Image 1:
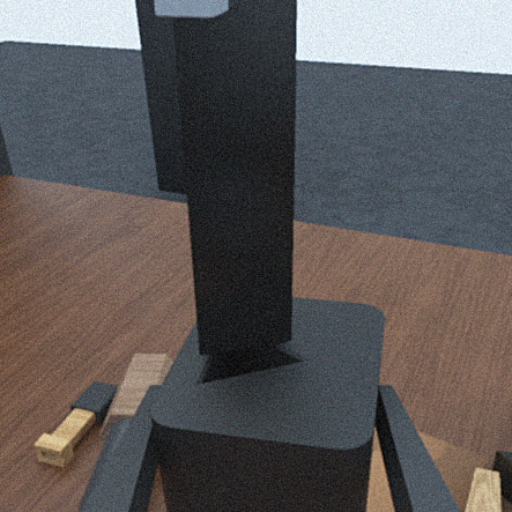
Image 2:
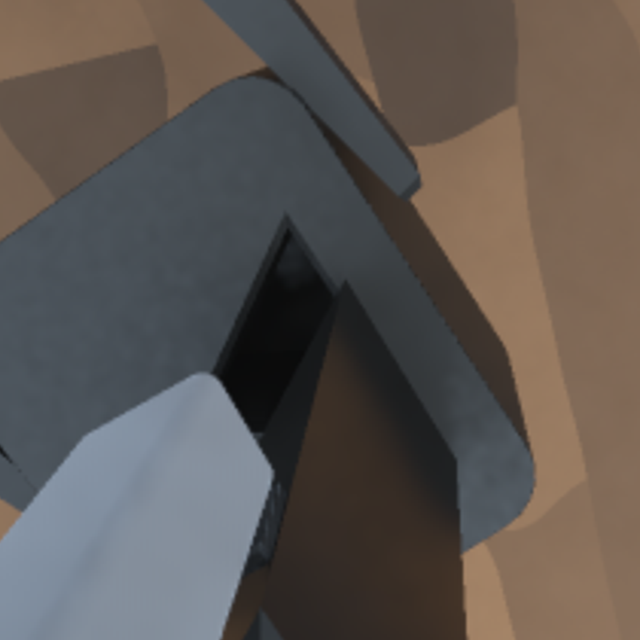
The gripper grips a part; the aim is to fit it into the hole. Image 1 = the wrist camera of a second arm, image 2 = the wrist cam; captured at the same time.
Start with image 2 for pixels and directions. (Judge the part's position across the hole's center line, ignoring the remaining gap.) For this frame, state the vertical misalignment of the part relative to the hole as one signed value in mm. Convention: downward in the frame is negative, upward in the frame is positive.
-4.1 mm

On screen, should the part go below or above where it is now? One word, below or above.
above

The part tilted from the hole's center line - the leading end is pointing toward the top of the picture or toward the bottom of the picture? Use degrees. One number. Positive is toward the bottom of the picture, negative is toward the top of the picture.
-1

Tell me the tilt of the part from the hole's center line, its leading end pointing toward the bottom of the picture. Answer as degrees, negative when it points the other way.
-1

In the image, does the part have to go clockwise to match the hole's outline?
No.

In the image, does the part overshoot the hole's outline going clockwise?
Yes.
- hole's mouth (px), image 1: (244, 352)
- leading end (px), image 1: (240, 336)
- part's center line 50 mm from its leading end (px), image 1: (233, 165)
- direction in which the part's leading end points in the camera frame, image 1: [0.00, 0.84, 0.55]
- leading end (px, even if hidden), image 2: (350, 399)
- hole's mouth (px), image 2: (299, 366)
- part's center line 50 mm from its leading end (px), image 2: (327, 526)
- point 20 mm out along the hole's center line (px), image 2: (286, 402)
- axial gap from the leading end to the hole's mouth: 0.0003 m
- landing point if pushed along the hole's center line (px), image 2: (350, 398)
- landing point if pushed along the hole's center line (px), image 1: (240, 337)
